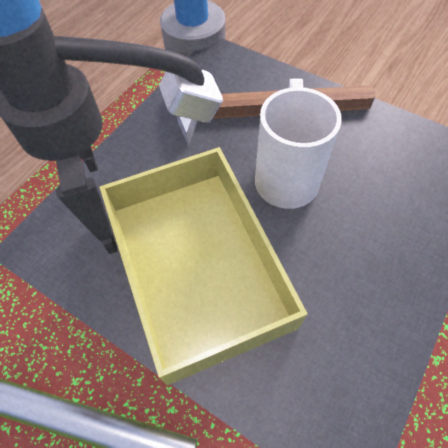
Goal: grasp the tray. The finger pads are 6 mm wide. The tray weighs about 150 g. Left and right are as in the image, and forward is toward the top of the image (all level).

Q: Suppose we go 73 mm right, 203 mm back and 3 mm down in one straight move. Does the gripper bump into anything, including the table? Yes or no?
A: Yes
